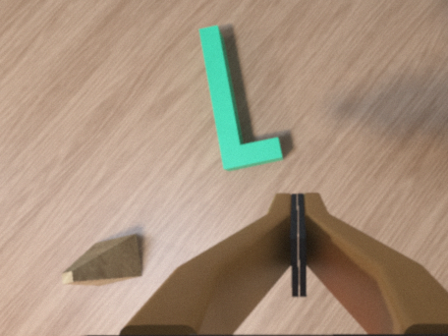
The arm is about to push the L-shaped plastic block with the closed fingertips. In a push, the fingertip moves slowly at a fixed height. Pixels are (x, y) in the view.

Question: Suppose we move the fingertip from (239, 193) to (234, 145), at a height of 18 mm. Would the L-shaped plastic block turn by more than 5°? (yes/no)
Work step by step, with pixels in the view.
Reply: In the view, it goes mostly up.
The center of mass is at (231, 109).
The push's line passes through the center of mass.
Pushing up, through the center of mass, slides it with almost no turn.
Answer: no
